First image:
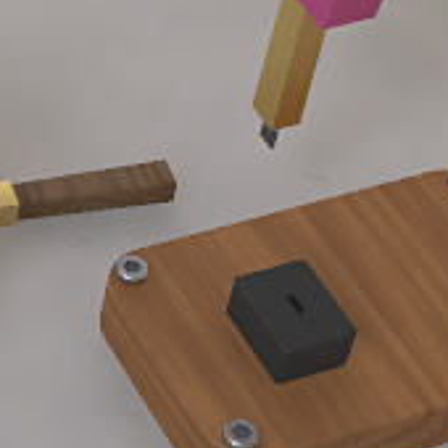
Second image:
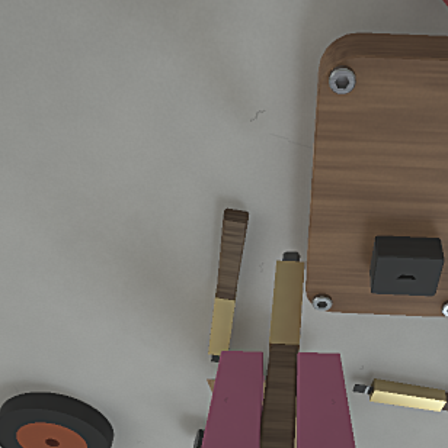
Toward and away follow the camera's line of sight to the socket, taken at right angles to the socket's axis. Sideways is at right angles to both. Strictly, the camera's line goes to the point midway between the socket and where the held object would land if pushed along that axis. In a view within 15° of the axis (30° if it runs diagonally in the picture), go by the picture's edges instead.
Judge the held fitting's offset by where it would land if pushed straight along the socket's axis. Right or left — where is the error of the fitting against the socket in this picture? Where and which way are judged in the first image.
Left
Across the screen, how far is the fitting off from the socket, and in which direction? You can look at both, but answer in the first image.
12.9 mm to the left
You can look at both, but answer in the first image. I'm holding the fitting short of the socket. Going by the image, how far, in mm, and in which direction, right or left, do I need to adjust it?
12.9 mm, right
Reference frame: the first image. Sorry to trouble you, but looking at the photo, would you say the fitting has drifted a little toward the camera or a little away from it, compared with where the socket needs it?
away
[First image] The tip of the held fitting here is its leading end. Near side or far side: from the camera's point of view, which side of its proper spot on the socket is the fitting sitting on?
Far side
